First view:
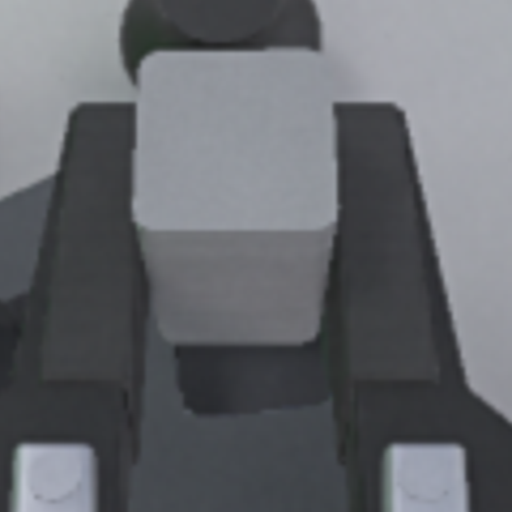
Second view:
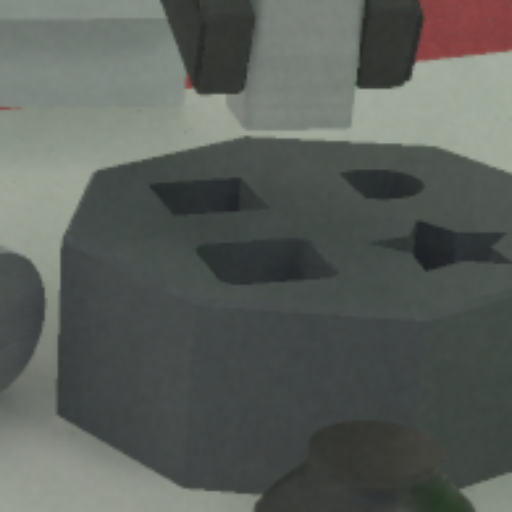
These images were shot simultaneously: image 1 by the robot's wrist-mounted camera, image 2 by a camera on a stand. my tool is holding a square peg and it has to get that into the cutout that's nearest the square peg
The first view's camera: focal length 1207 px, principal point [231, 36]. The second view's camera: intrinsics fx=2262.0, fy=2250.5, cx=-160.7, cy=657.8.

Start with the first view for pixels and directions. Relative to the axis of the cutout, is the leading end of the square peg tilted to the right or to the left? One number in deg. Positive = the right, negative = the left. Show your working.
Leading end at [238, 265]
30 mm back along its center line: [236, 166]
If it were straight, that would be at [240, 163]
The difference has a component of 3.9 px to the left
At about 9.59 px/mm, that's 3.9 / 9.59 = 0.4 mm
Its tail end leans asin(0.4 / 30) = 1° that way, so its leading end points to the right
Answer: 1
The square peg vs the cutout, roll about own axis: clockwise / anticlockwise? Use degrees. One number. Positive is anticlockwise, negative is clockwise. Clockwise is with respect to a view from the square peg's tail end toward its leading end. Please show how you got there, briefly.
Across its leading end, its midline runs from [160, 265] to [317, 265]
Matched to the cutout, that would run from [160, 273] to [316, 257]
So it's rolled about 6° clockwise
Answer: -6
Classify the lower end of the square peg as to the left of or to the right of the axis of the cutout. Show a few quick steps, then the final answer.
Leading end at [238, 265], cutout at [251, 332]
Gap along the axis ≈ 27.7 mm
Pushed straight in, it lands at [237, 333]
Its miss has a component of 13.9 px to the left
Scale that way ≈ 6.88 px/mm
Offset = 13.9 / 6.88 = 2.0 mm
Answer: Left
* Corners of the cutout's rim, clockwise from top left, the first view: [168, 266], [317, 251], [339, 401], [180, 418]
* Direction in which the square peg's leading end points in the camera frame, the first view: [0.01, 0.51, 0.86]
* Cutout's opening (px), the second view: [265, 259]
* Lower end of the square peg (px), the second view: [287, 114]
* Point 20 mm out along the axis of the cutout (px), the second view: [273, 156]
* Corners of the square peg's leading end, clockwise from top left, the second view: [222, 100], [328, 98], [354, 128], [244, 131]
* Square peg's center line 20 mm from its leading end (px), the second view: [297, 3]
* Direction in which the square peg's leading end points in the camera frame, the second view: [0.01, 0.87, 0.50]
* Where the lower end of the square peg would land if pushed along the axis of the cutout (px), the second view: [275, 258]
